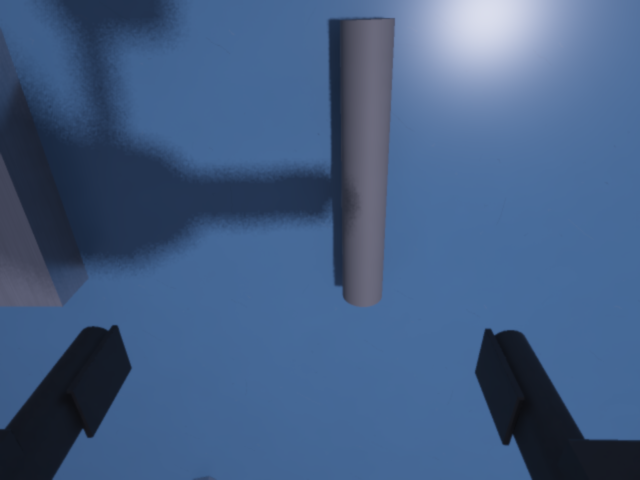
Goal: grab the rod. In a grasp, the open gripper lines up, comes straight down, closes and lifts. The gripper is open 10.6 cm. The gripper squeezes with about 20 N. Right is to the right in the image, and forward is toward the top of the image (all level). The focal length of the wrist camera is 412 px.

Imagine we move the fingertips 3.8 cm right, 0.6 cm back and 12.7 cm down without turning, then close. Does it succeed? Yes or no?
Yes

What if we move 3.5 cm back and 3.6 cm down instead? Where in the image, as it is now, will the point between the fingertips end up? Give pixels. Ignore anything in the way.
(308, 348)

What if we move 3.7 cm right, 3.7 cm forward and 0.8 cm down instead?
(434, 227)

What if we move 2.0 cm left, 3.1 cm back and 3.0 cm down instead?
(258, 349)

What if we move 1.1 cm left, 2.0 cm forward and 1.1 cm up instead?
(250, 321)
